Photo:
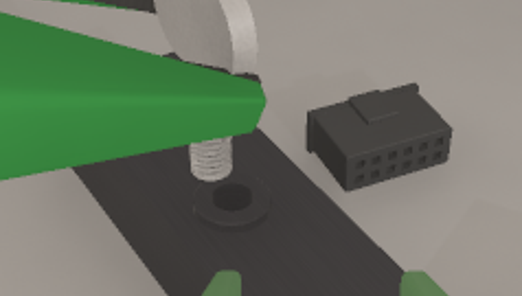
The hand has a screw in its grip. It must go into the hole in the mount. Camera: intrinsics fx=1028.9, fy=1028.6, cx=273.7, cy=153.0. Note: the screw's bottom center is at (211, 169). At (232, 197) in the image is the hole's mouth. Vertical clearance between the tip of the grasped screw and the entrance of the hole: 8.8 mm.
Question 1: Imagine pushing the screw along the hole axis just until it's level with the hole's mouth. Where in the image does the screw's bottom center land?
(212, 204)
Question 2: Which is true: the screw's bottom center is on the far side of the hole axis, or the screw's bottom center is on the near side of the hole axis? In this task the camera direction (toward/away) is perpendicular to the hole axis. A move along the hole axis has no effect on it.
Near side
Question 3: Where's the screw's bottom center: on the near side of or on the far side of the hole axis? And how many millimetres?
2 mm to the near side
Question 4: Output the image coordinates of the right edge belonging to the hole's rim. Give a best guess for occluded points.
(253, 196)
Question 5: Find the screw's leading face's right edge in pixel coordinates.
(231, 168)
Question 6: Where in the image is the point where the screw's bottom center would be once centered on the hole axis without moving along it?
(231, 162)
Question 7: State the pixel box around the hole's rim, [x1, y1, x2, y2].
[211, 183, 253, 211]
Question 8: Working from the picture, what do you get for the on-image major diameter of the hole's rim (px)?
42
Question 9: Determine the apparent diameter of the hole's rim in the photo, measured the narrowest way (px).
28
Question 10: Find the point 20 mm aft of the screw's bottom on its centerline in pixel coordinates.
(206, 77)
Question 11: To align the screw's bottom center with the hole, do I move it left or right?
Right
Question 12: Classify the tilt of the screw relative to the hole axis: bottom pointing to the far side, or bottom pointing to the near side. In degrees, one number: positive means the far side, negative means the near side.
-3.8
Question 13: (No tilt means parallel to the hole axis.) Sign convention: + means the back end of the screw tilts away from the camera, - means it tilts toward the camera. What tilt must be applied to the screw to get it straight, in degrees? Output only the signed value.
-3.8
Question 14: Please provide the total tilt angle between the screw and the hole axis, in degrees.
3.9
